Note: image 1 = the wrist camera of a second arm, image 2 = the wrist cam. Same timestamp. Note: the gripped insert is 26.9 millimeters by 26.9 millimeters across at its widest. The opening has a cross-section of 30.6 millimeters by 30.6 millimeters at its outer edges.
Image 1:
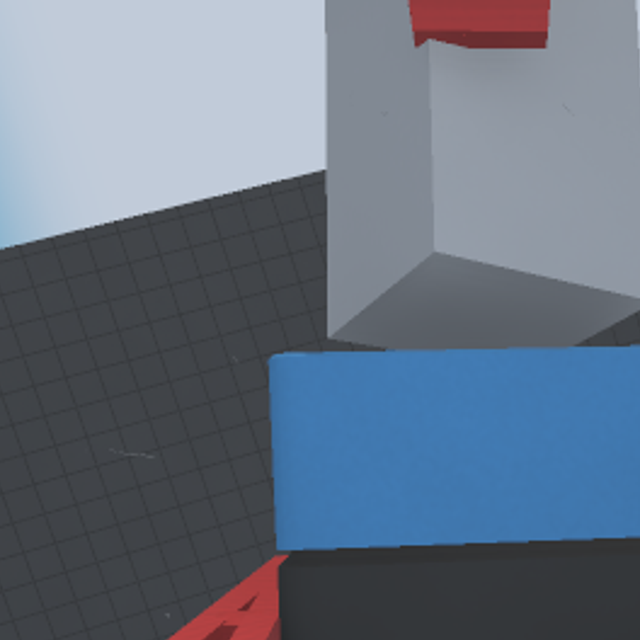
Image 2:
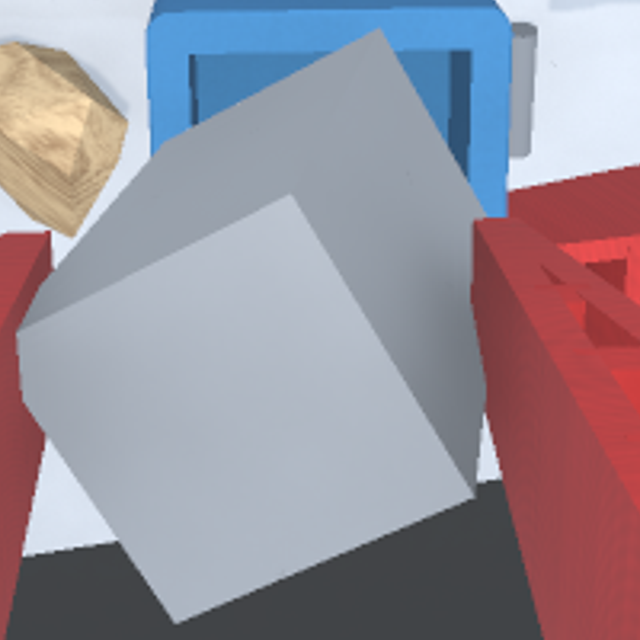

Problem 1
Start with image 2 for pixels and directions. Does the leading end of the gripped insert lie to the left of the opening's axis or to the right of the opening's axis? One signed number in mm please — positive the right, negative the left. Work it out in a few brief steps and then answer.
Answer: Leading end at [333, 193], opening at [332, 185]
Gap along the axis ≈ 5.7 mm
Pushed straight in, it lands at [330, 175]
Its miss has a component of 0.3 px to the left
Scale that way ≈ 9.01 px/mm
Offset = 0.3 / 9.01 = 0.0 mm
Final answer: 0.0
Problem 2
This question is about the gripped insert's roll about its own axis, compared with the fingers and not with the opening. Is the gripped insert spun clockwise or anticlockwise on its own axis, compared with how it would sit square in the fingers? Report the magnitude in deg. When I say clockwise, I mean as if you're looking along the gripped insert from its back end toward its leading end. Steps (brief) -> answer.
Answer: Across its leading end, its midline runs from [269, 86] to [394, 295]
Square in the fingers, that would run from [332, 72] to [334, 307]
So it's rolled about 30° anticlockwise
Final answer: Anticlockwise, 30 degrees
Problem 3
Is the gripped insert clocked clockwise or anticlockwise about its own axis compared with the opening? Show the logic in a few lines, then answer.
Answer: Across its leading end, its midline runs from [269, 86] to [394, 295]
Matched to the opening, that would run from [332, 72] to [334, 307]
So it's rolled about 30° anticlockwise
Final answer: Anticlockwise
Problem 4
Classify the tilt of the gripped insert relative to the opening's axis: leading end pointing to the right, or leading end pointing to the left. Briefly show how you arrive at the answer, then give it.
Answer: Leading end at [333, 193]
30 mm back along its center line: [280, 311]
If it were straight, that would be at [352, 312]
The difference has a component of 71.3 px to the left
At about 11.48 px/mm, that's 71.3 / 11.48 = 6.2 mm
Its back end leans asin(6.2 / 30) = 12° that way, so its leading end points to the right
Final answer: Right
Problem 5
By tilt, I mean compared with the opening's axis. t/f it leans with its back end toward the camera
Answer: true
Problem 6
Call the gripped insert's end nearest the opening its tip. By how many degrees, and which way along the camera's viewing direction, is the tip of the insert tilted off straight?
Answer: 2° away from the camera
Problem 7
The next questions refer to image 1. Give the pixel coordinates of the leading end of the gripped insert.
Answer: [487, 320]
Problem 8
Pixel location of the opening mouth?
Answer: [479, 371]
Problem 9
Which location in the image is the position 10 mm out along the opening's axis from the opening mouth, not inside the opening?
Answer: [475, 281]
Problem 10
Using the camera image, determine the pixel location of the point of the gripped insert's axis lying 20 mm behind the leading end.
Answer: [481, 156]
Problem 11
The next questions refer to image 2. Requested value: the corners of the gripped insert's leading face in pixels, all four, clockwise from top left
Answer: [164, 142], [379, 27], [503, 244], [290, 345]
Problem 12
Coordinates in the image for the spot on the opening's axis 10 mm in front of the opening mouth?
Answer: [337, 217]
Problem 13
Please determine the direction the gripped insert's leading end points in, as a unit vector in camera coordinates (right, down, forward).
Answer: [0.12, -0.32, 0.94]
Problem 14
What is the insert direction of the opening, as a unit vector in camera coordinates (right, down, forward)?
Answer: [-0.10, -0.33, 0.94]
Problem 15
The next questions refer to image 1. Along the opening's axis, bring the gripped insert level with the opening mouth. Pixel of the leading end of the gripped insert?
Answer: [489, 371]
